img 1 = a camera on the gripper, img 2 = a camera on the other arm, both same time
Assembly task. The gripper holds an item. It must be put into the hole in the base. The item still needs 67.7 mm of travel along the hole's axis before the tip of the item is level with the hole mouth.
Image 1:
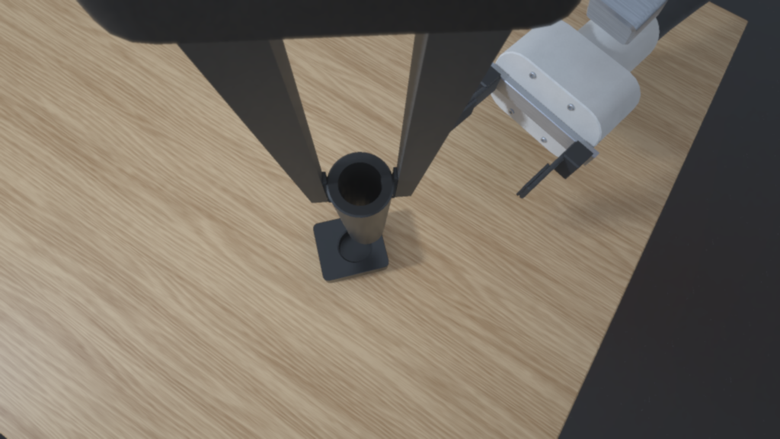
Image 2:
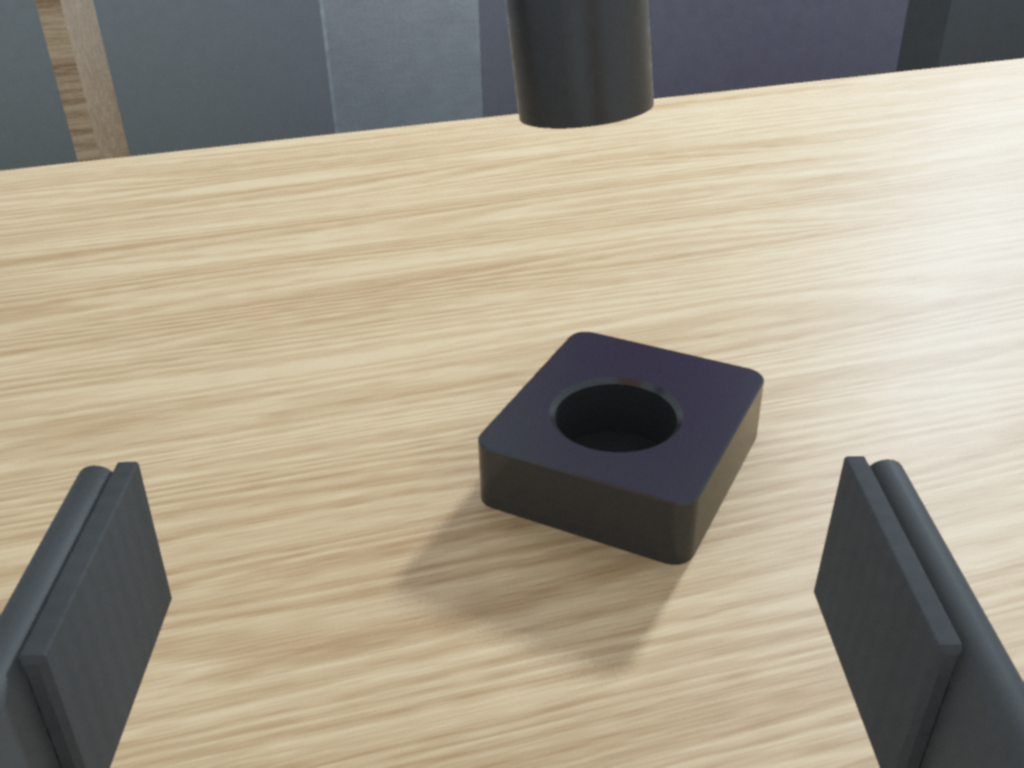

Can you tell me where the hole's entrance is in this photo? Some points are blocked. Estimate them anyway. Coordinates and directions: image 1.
(355, 245)
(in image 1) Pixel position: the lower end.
(365, 225)
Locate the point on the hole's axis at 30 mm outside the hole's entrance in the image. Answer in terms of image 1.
(353, 236)
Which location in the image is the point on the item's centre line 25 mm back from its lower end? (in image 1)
(364, 219)
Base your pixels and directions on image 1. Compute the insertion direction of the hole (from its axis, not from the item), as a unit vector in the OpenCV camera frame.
[-0.05, 0.28, 0.96]
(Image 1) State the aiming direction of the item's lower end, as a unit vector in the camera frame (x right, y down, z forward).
[-0.05, 0.15, 0.99]
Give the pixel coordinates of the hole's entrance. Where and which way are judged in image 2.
(615, 412)
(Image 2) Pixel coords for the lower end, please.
(586, 110)
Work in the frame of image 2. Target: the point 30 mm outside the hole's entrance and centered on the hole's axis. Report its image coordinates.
(620, 288)
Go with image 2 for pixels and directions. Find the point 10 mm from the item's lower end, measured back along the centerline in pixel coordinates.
(580, 51)
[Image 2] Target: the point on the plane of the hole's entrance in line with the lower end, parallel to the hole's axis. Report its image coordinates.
(580, 428)
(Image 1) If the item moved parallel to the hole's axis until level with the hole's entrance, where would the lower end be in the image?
(366, 247)
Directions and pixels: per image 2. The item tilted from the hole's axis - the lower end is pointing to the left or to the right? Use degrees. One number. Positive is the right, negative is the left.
+6
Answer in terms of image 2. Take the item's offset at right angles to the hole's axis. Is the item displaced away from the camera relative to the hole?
No
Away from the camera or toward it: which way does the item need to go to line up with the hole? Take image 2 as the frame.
away
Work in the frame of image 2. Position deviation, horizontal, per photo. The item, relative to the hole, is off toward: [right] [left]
Left
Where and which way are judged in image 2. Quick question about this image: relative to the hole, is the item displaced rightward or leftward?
It's displaced leftward.
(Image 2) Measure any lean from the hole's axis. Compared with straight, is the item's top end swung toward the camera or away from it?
The top end is swung away from the camera.
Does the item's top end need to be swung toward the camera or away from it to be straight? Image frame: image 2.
The top end needs to be swung toward the camera.
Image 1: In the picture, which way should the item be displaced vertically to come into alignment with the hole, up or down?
Up
